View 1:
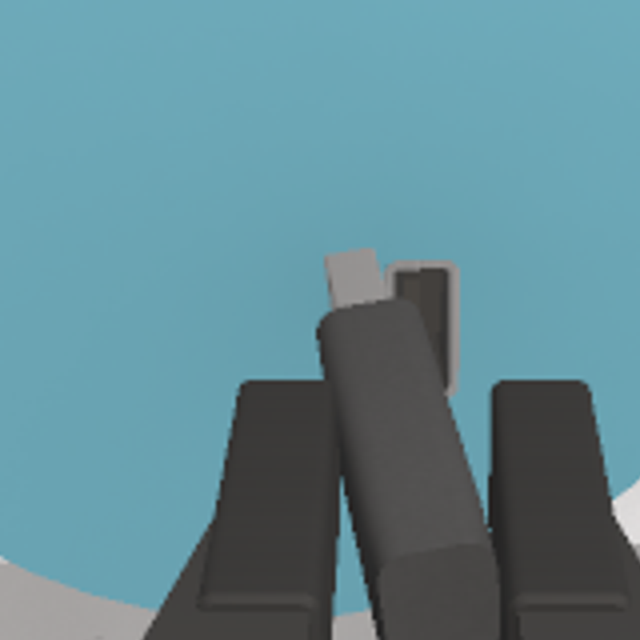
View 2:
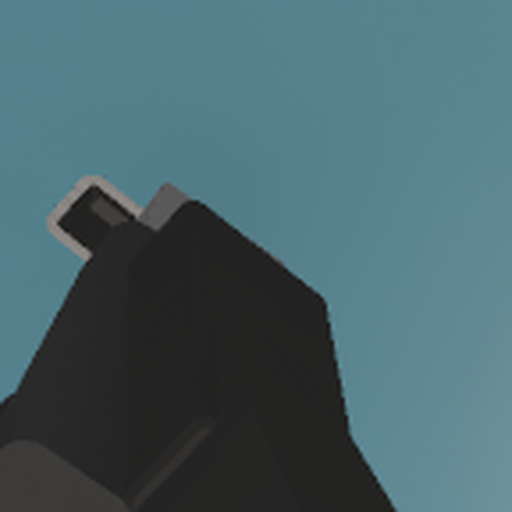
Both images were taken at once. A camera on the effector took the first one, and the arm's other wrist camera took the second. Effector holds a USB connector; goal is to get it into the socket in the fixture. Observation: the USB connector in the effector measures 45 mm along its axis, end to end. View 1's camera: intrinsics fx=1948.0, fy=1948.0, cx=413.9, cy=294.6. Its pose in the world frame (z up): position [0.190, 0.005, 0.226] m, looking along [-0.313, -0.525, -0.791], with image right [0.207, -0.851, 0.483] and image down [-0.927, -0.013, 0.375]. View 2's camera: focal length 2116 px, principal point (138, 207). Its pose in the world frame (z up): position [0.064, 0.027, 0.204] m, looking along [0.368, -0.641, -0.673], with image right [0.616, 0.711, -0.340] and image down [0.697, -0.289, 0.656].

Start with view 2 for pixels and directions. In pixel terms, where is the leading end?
(211, 240)
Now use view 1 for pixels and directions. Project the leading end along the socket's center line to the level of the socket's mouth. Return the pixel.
(355, 294)
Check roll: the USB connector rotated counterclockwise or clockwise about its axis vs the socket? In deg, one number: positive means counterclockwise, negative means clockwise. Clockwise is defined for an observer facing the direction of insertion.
7
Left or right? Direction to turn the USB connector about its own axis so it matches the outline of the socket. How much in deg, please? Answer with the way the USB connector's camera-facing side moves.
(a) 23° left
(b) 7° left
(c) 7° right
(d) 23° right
c
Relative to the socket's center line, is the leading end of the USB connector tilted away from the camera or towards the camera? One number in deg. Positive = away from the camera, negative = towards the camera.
-6
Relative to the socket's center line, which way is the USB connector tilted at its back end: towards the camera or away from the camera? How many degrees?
Away, 6°
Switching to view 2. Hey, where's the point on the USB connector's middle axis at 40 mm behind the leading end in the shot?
(99, 501)
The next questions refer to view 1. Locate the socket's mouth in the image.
(421, 331)
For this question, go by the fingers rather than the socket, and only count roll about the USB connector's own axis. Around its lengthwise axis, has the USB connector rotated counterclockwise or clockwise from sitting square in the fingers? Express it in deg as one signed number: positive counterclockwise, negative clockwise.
6
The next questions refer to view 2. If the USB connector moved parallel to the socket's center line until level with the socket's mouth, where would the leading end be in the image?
(212, 227)
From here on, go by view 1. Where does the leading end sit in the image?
(356, 307)
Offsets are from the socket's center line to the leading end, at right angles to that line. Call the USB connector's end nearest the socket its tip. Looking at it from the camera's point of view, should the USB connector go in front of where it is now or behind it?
behind
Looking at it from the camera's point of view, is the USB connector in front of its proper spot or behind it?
front
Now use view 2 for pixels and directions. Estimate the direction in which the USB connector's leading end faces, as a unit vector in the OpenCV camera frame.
[0.21, -0.41, 0.89]
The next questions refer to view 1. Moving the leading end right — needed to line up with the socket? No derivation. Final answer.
Yes
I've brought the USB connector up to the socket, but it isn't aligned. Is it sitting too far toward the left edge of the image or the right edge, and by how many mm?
The left edge, 5.7 mm
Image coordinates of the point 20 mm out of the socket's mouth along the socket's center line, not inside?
(435, 439)
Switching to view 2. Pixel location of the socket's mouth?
(131, 248)
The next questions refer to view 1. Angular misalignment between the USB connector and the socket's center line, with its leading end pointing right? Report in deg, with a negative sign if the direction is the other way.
-6
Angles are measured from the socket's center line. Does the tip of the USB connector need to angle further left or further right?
Further right
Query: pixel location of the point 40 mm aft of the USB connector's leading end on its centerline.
(433, 592)
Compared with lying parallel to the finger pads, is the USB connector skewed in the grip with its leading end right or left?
Left
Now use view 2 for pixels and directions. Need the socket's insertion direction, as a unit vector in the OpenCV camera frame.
[0.07, -0.40, 0.92]
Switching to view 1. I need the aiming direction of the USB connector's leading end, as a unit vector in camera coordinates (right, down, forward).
[-0.16, -0.51, 0.85]
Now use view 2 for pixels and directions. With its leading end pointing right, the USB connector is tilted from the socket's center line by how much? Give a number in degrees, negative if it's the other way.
8
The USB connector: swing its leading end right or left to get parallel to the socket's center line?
Left
